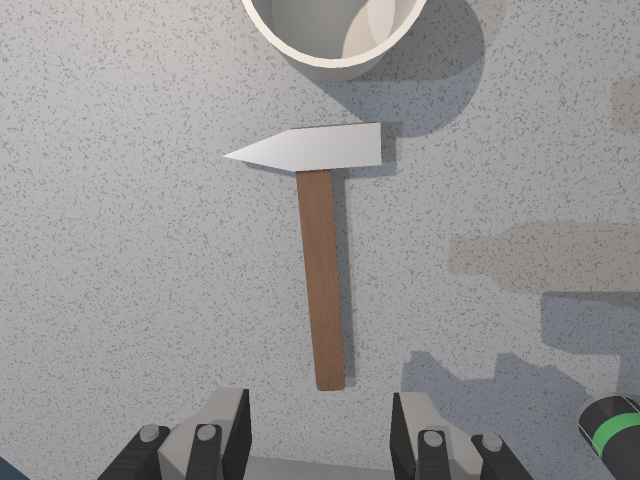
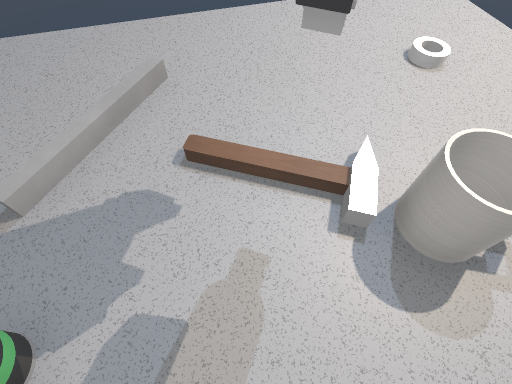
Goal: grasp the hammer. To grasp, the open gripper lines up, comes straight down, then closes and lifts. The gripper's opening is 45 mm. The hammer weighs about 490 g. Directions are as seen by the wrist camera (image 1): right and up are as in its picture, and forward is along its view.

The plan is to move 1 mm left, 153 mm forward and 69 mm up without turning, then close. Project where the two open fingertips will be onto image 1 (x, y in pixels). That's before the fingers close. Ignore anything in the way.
[287, 222] and [349, 223]

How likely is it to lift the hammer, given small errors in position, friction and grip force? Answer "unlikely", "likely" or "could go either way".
likely

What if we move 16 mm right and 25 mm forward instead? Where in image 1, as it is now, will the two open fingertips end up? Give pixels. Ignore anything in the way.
[303, 385] and [419, 388]

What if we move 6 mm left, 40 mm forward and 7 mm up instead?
[255, 356] and [360, 358]

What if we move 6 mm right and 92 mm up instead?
[269, 129] and [409, 130]

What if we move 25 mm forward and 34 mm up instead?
[262, 298] and [379, 300]

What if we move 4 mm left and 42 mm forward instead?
[259, 370] and [363, 372]

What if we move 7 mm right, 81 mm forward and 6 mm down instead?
[291, 356] and [375, 357]

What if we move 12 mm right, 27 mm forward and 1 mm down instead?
[293, 385] and [408, 388]
